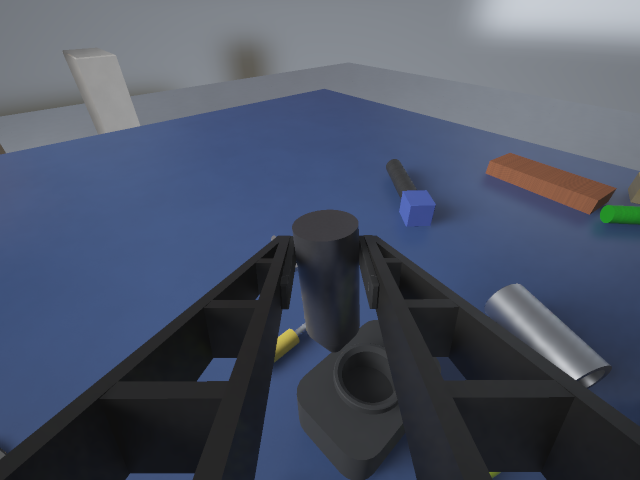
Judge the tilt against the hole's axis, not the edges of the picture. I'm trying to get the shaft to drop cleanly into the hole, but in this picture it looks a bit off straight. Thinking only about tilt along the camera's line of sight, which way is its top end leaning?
Away from the camera
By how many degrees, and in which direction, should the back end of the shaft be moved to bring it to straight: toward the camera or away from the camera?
5°, toward the camera
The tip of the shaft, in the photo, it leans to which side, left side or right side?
right
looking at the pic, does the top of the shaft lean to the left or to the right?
left
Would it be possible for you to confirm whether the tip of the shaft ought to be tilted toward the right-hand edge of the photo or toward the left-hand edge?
It ought to be tilted toward the left-hand edge.
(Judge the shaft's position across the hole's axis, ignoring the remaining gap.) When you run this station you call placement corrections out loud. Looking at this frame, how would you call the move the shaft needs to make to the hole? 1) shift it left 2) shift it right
2
